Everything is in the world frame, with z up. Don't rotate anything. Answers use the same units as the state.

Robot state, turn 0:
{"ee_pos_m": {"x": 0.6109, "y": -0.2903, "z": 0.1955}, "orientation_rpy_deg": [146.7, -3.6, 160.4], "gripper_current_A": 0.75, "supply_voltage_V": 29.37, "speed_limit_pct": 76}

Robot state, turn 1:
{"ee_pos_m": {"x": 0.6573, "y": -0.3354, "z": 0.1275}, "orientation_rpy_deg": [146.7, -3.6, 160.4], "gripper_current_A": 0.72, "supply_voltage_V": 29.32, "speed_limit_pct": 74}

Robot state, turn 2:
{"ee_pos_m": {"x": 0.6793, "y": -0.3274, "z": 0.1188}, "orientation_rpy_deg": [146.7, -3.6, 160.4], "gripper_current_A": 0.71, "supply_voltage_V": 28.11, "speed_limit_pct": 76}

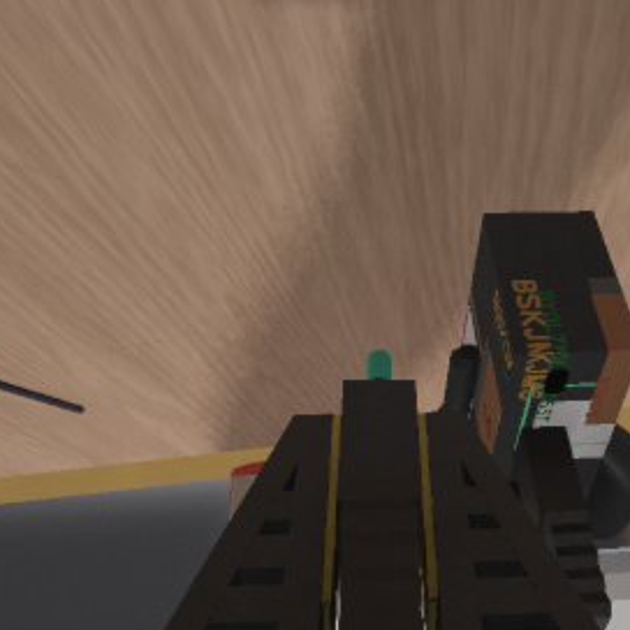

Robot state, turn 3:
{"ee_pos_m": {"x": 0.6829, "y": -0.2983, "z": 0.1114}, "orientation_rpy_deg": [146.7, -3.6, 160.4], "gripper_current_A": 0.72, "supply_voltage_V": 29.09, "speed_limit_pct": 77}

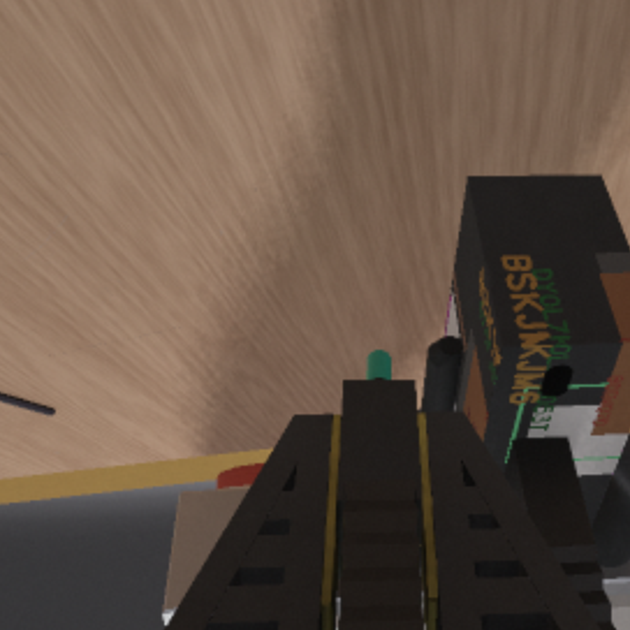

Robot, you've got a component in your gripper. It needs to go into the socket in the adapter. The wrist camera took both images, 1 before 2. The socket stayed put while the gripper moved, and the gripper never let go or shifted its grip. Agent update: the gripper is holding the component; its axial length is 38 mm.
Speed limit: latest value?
77%
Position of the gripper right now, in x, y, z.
{"x": 0.6829, "y": -0.2983, "z": 0.1114}
